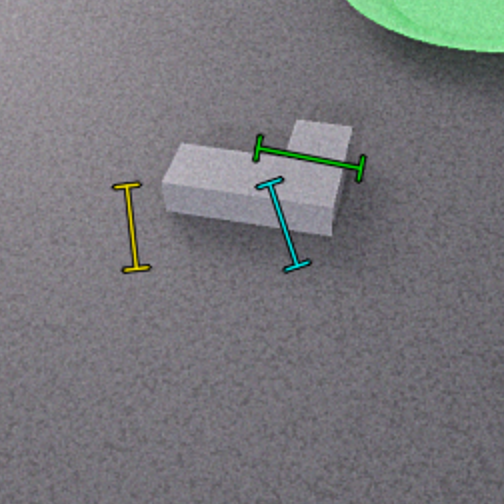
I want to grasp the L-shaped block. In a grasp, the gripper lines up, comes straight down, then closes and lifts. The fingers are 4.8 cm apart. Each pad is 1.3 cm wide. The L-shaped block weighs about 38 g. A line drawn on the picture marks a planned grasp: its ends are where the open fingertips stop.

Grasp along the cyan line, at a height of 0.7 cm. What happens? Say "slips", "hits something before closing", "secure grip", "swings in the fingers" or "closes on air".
hits something before closing
